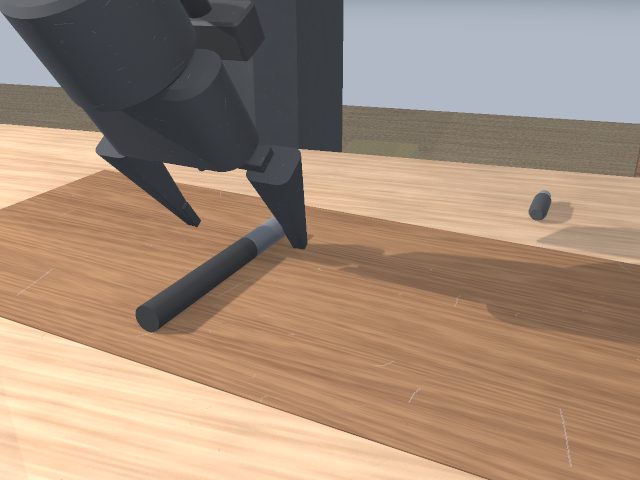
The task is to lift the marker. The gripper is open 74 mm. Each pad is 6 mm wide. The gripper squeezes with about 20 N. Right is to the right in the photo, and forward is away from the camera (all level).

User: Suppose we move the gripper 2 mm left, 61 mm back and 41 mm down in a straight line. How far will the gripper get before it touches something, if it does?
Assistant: About 32 mm
